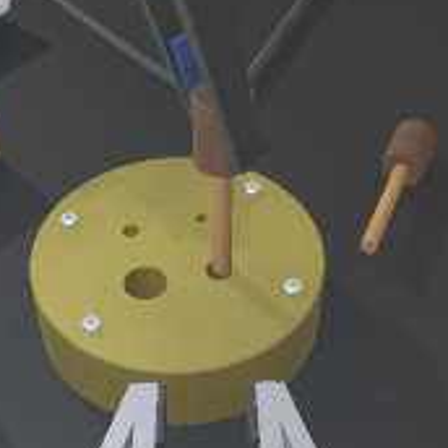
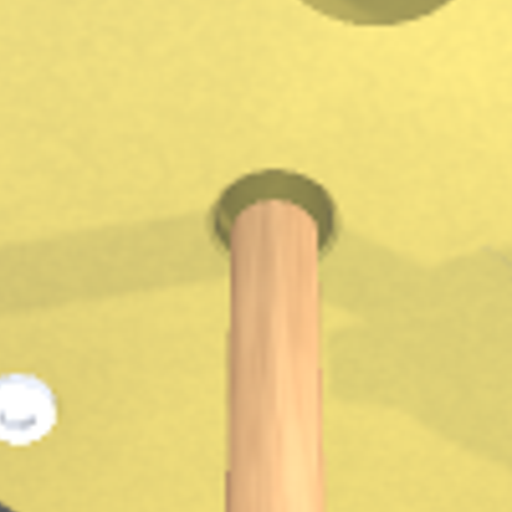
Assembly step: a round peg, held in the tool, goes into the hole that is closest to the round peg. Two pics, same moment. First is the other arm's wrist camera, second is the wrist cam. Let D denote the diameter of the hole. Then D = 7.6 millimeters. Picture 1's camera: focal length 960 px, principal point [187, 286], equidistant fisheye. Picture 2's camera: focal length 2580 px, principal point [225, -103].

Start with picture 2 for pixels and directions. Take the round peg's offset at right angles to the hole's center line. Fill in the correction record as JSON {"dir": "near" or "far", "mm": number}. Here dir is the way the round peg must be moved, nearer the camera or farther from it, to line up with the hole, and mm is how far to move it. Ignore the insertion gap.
{"dir": "near", "mm": 1}
